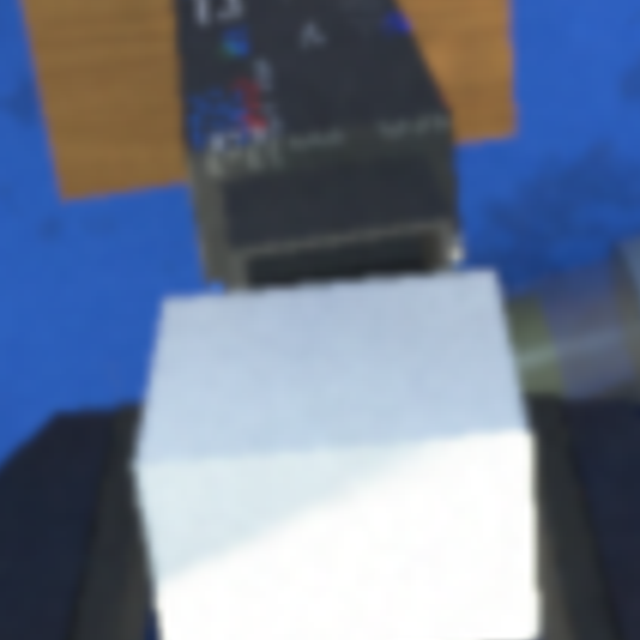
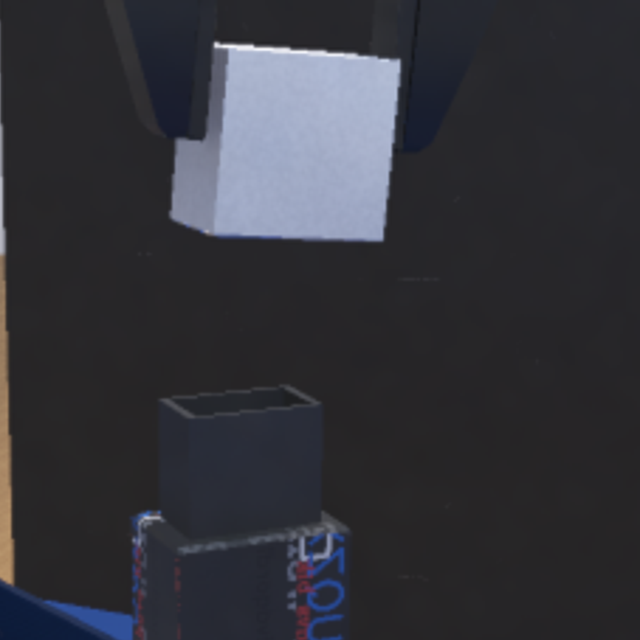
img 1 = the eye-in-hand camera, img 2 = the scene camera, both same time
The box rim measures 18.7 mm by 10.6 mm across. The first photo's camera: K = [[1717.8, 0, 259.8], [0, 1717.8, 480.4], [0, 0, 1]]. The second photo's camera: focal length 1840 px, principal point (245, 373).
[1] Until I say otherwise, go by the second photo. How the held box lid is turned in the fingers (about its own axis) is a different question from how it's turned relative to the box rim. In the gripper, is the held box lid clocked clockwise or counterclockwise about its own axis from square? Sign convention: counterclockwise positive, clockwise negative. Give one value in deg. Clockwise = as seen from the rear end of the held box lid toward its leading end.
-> 4

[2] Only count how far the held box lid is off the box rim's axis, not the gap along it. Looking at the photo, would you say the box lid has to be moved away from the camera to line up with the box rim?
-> Yes

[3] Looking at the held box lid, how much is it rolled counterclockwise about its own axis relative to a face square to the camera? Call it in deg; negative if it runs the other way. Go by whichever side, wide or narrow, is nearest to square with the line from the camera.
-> 24

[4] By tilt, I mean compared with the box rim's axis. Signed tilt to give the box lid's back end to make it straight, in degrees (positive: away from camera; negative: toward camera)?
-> -3°

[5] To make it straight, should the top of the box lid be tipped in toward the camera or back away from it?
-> It should be tipped 3 degrees in toward the camera.

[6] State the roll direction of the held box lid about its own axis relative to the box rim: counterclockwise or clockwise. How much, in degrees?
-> Clockwise, 1°
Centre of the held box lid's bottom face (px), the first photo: (337, 376)
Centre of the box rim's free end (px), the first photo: (347, 293)
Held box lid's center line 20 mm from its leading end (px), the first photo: (340, 531)
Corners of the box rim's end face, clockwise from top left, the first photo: (229, 251), (452, 219), (461, 333), (245, 364)
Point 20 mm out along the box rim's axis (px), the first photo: (375, 404)
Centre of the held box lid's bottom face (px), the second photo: (275, 230)
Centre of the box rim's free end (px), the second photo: (240, 401)
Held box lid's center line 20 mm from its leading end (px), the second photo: (289, 71)
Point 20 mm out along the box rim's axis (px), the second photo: (241, 250)
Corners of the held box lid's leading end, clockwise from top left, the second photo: (170, 219), (332, 225), (382, 242), (213, 236)
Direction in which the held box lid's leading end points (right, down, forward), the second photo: [-0.09, 0.98, 0.19]
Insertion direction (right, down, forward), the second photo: [0.00, 0.97, 0.24]
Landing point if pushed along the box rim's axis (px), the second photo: (273, 407)
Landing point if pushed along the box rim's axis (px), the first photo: (308, 250)

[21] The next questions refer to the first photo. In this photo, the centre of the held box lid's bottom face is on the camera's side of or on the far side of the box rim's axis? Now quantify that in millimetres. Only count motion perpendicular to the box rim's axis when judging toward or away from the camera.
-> Camera's side, 5 mm
